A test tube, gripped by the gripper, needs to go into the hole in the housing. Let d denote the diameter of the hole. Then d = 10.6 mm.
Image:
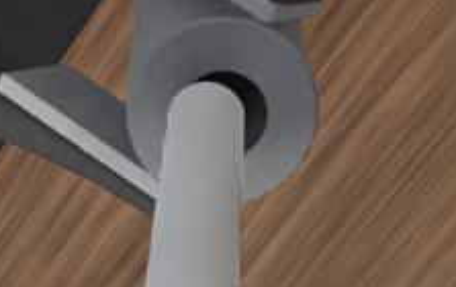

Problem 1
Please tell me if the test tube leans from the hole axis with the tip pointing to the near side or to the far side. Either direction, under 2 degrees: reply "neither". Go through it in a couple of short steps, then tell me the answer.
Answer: If it were straight, the test tube would be seen about 19° from end-on
It's seen about 25° from end-on
Its tail end leans 25 - 19 = 6° to the far side, so its tip points to the near side
Answer: Near side
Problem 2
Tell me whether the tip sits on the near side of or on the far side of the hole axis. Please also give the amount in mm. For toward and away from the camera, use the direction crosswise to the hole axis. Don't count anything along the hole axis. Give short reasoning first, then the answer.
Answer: Tip at [206, 115], hole at [222, 115]
Gap along the axis ≈ 2.3 mm
Pushed straight in, it lands at [206, 108]
Its miss has a component of 7.8 px to the near side
Scale that way ≈ 8.42 px/mm
Offset = 7.8 / 8.42 = 0.9 mm
Answer: Near side, 0.9 mm
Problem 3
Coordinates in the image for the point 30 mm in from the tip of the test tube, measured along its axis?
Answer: [195, 247]
